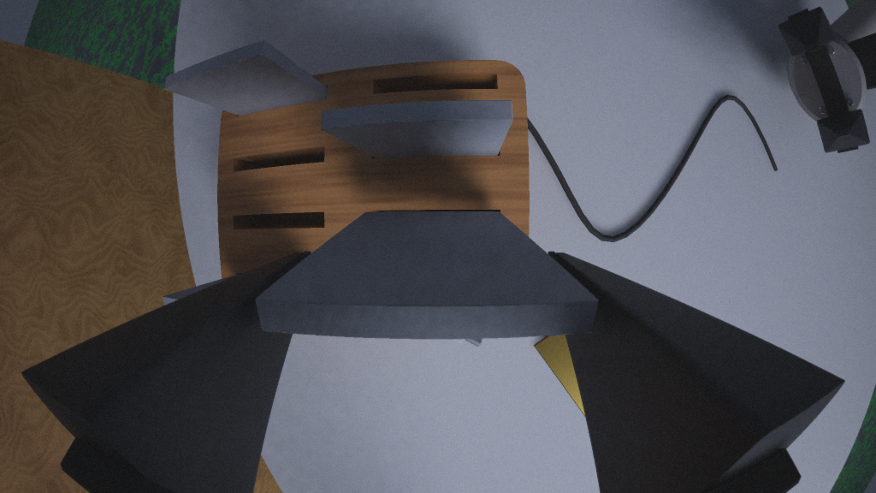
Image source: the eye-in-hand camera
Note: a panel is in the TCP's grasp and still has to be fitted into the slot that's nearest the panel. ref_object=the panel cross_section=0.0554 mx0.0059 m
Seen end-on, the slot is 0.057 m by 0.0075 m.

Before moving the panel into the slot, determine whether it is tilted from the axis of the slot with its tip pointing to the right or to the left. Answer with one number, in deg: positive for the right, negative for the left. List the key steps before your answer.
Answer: Tip at (432, 218)
50 mm back along its center line: (429, 250)
If it were straight, that would be at (409, 222)
The difference has a component of 19.2 px to the right
At about 3.73 px/mm, that's 19.2 / 3.73 = 5.1 mm
Its tail end leans asin(5.1 / 50) = 6° that way, so its tip points to the left
=> -6
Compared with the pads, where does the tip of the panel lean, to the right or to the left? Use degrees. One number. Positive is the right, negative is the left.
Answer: 0
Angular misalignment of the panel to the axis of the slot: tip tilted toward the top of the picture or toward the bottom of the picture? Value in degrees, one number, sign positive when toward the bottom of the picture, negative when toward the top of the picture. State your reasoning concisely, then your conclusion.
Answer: Tip at (432, 218)
50 mm back along its center line: (429, 250)
If it were straight, that would be at (409, 222)
The difference has a component of 28.3 px toward the bottom of the picture
At about 3.77 px/mm, that's 28.3 / 3.77 = 7.5 mm
Its tail end leans asin(7.5 / 50) = 9° that way, so its tip points toward the top of the picture
=> -9
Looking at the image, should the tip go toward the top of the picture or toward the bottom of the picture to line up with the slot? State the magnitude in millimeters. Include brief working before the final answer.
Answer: Tip at (432, 218), slot at (434, 218)
Gap along the axis ≈ 7.6 mm
Pushed straight in, it lands at (434, 217)
Its miss has a component of 0.4 px toward the top of the picture
Scale that way ≈ 2.3 px/mm
Offset = 0.4 / 2.3 = 0.2 mm
=> down, 0.2 mm
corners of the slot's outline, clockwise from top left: (371, 210), (500, 209), (500, 227), (371, 227)
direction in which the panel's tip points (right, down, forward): [0.00, -0.25, 0.97]
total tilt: 10°
